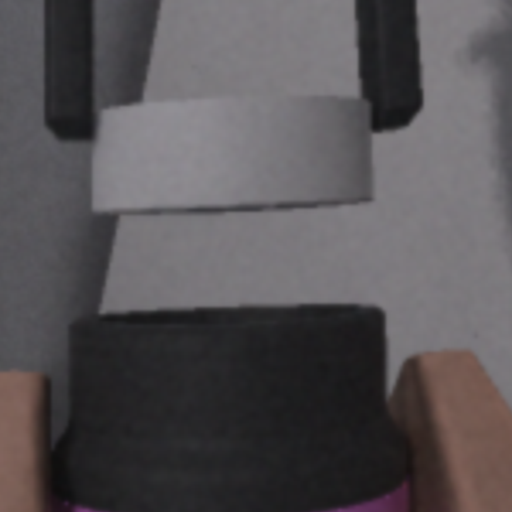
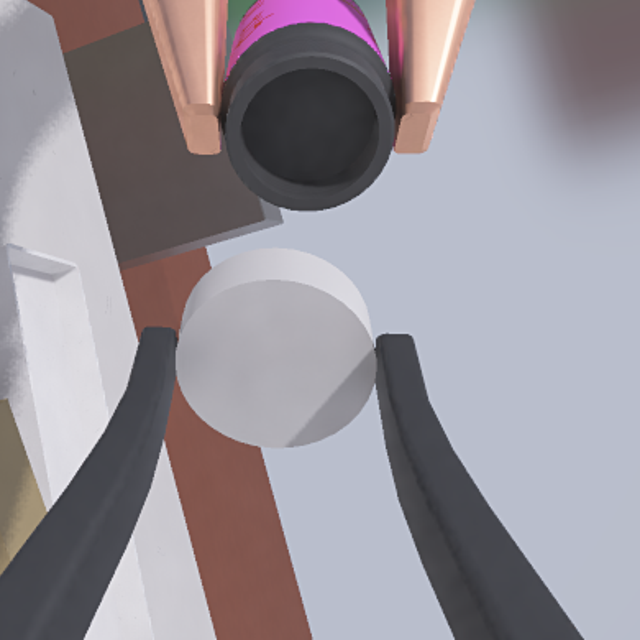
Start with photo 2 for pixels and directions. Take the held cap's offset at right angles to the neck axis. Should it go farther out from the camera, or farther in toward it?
Farther in toward the camera, 30.9 mm.
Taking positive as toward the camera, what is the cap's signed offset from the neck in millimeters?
-30.9 mm
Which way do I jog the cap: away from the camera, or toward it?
toward
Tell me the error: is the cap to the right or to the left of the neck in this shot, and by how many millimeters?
To the left, 6.3 millimeters
